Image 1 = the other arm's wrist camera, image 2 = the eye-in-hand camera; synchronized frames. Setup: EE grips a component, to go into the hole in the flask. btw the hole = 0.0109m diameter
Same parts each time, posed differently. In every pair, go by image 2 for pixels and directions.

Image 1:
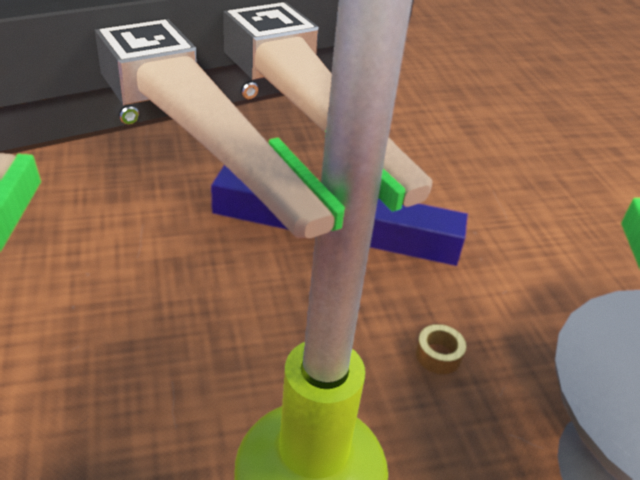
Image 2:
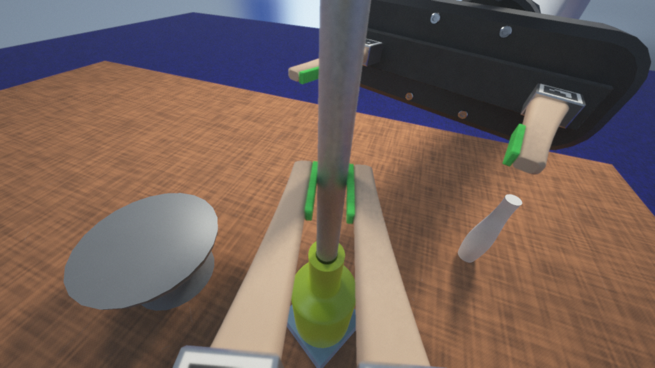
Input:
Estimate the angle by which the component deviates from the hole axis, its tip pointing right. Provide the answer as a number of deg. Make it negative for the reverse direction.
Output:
0

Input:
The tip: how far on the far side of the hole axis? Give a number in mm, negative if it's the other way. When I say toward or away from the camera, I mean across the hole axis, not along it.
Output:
0.0

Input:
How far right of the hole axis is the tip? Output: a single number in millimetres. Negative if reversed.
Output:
0.0

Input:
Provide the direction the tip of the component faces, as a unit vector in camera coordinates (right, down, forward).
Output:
[-0.04, 0.72, 0.69]

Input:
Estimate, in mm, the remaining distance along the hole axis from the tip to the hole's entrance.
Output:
2.3 mm

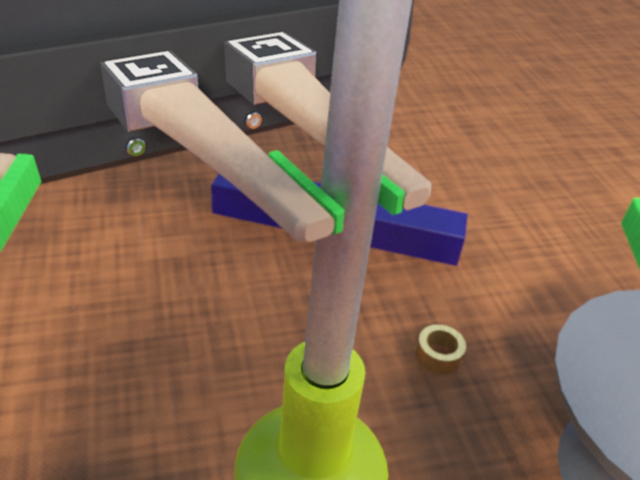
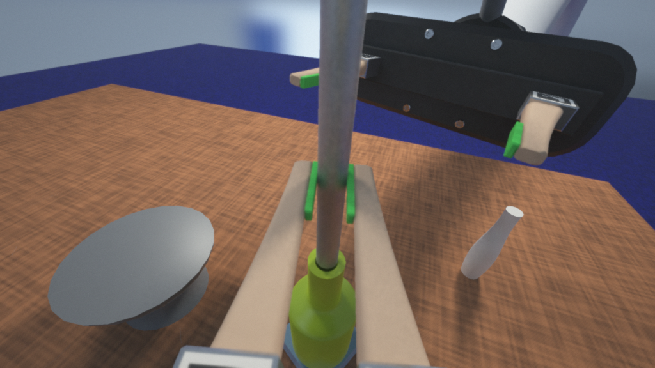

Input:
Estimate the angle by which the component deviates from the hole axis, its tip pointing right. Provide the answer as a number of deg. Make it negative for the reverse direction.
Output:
0

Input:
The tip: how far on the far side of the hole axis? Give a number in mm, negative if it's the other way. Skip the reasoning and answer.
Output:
0.3

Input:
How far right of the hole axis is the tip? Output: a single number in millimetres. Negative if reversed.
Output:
0.1

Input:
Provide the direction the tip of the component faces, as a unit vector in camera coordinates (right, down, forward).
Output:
[-0.04, 0.78, 0.62]

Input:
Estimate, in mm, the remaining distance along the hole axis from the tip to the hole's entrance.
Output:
1.4 mm

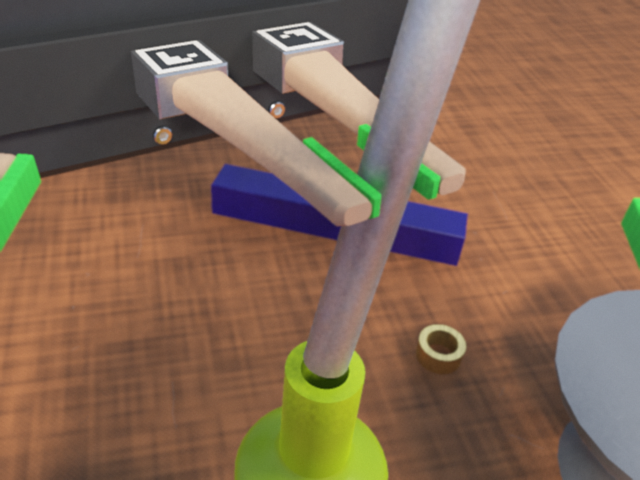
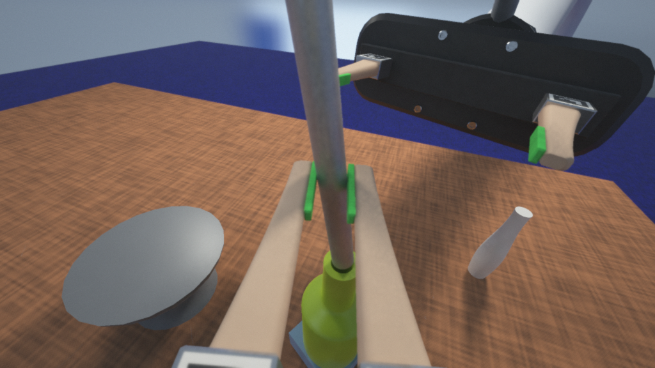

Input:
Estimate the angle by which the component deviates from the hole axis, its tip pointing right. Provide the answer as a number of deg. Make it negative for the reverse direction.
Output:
9

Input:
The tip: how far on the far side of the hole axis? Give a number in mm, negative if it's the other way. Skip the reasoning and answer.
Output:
-0.1

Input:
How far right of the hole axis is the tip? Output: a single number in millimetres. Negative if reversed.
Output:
0.0

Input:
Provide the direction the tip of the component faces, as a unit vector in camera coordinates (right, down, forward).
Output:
[0.12, 0.78, 0.61]

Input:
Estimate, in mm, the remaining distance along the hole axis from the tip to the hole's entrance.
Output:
3.1 mm

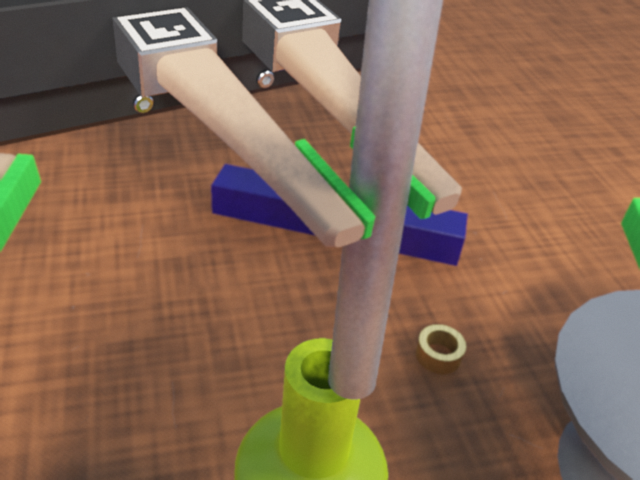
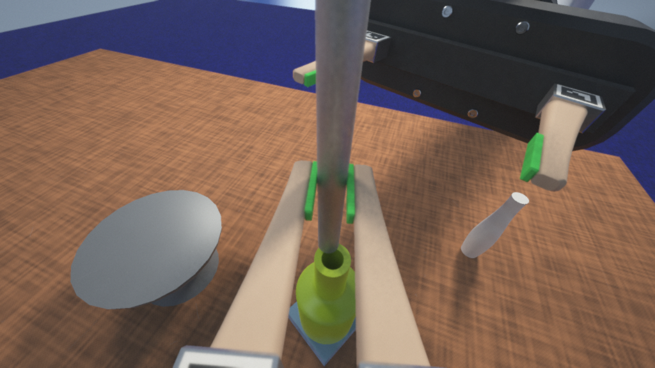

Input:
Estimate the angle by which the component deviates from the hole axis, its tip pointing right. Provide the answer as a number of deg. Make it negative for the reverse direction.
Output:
0

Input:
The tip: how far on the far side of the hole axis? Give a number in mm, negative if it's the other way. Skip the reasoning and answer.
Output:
6.6

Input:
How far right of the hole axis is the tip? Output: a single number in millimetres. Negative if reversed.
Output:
-2.7

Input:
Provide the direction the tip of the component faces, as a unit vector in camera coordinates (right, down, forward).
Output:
[-0.02, 0.65, 0.76]

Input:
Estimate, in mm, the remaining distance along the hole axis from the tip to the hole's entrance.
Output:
2.4 mm

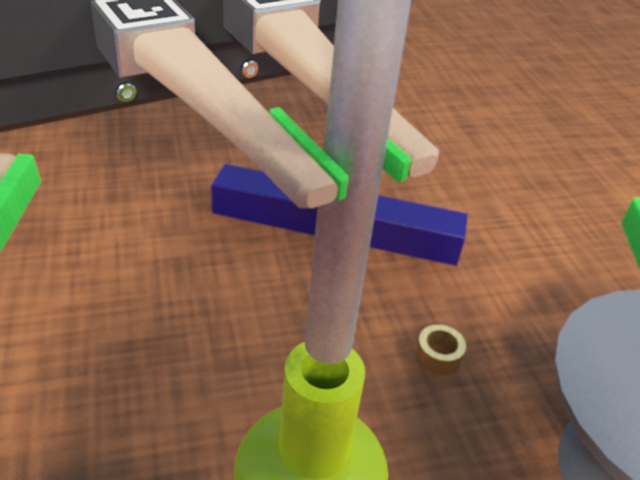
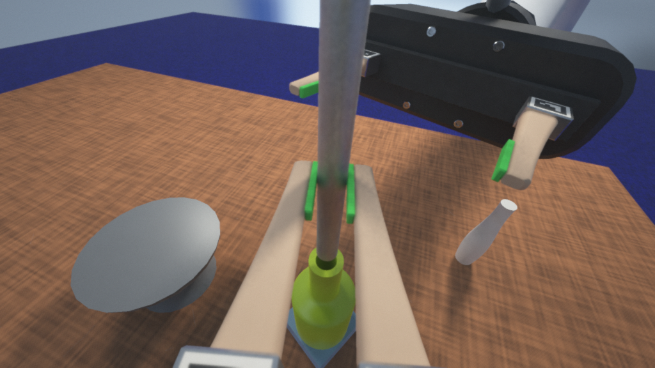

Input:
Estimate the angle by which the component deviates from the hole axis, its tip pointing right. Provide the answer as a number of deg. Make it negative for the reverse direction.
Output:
0

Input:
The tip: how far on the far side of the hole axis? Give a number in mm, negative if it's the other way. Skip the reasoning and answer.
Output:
0.0

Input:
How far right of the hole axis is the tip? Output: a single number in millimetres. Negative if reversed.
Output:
0.0

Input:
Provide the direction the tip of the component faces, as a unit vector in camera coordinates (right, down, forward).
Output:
[-0.04, 0.72, 0.69]

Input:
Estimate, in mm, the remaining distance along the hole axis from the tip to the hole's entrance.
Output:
8.5 mm

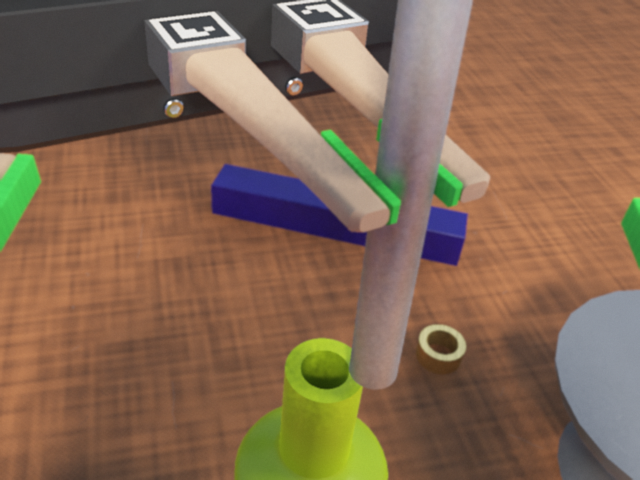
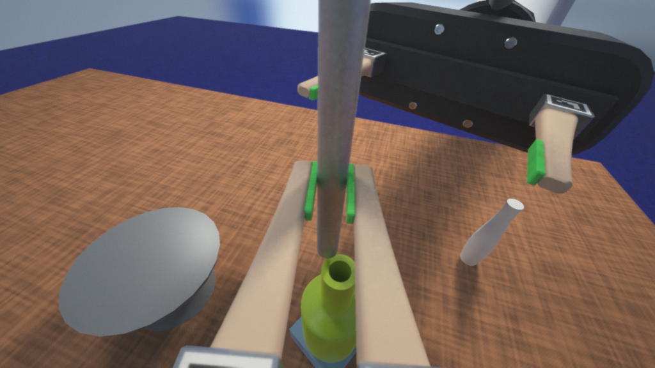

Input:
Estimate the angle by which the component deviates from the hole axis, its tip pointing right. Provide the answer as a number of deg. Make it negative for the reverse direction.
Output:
0

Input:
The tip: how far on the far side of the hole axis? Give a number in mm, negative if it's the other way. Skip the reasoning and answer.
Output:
7.7

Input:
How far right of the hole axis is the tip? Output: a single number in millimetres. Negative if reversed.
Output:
-7.2

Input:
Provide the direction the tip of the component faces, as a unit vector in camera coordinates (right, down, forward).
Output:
[-0.04, 0.70, 0.71]

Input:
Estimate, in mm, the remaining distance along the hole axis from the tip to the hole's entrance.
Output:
5.5 mm
